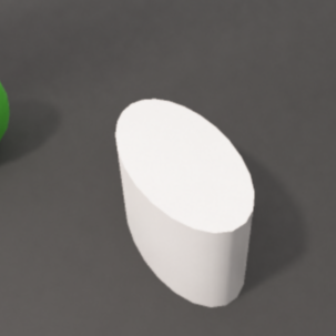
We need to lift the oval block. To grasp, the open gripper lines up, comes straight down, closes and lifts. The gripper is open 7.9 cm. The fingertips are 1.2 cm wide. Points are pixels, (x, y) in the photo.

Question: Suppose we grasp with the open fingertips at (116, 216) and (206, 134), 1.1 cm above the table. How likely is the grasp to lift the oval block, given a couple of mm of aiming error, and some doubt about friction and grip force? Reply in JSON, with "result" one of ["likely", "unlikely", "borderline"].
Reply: {"result": "borderline"}
